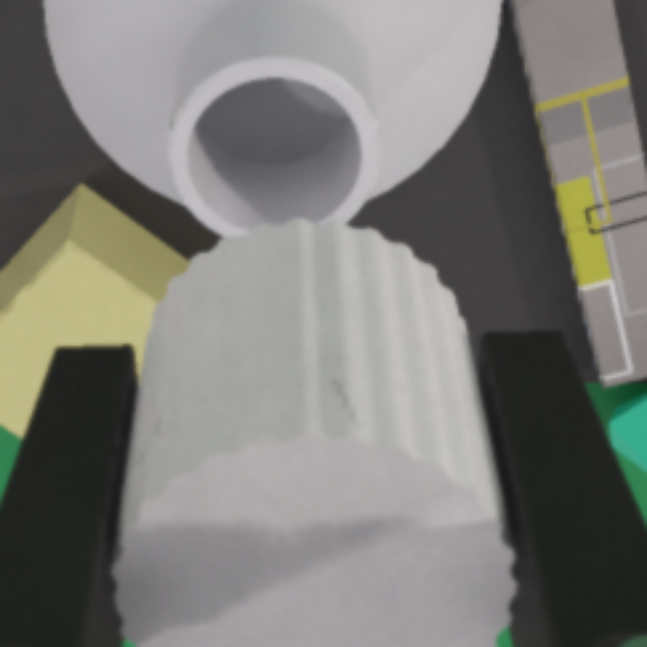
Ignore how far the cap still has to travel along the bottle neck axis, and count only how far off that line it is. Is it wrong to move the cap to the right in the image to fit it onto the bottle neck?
Yes

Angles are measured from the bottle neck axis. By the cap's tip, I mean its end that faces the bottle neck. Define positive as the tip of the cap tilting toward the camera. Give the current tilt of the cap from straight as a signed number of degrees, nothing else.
-2.0
